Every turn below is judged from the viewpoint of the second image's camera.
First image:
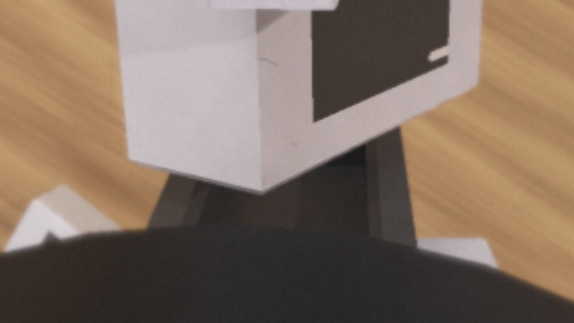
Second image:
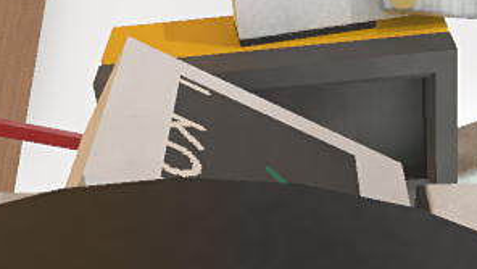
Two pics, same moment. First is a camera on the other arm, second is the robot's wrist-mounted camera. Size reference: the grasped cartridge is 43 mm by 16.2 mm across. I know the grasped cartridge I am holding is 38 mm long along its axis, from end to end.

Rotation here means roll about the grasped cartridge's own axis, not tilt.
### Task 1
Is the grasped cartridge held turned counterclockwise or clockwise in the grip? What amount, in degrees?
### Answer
clockwise, 28.8 degrees
